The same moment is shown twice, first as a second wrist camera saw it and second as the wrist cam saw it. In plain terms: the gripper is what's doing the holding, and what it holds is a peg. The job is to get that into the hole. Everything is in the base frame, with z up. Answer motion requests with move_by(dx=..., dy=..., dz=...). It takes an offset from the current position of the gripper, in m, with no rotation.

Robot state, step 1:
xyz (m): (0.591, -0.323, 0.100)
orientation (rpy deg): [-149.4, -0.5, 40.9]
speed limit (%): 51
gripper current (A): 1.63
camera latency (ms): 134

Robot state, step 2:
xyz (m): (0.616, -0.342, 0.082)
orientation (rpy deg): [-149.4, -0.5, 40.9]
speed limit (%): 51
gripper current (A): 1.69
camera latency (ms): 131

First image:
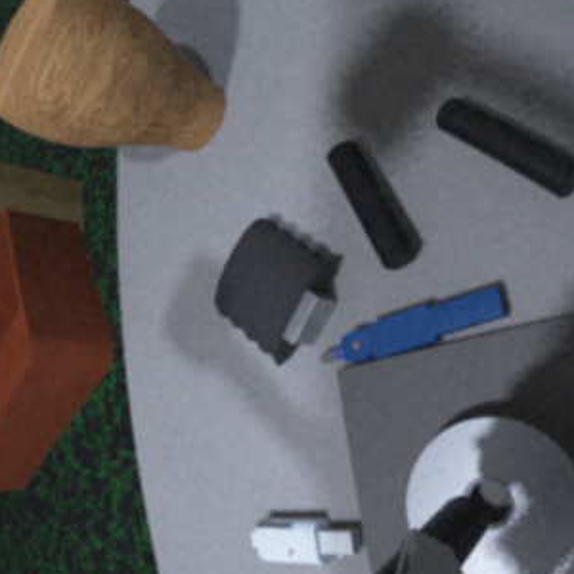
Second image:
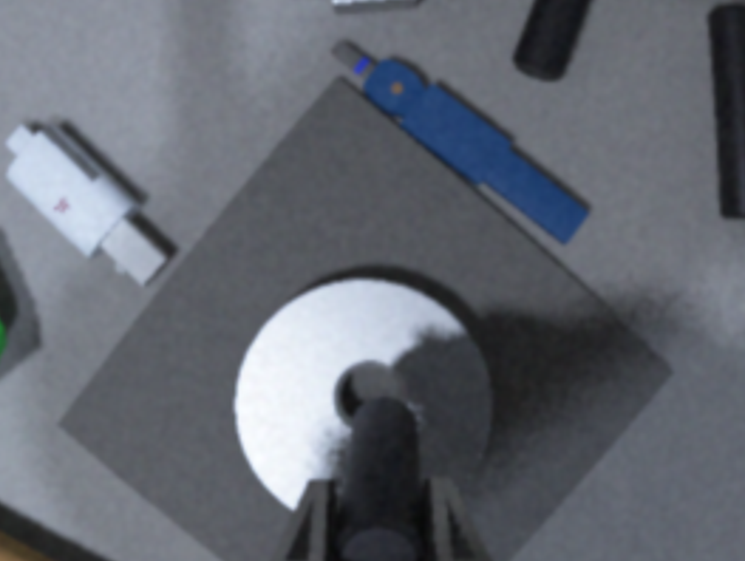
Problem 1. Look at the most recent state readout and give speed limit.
51%
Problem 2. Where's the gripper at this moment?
(0.616, -0.342, 0.082)
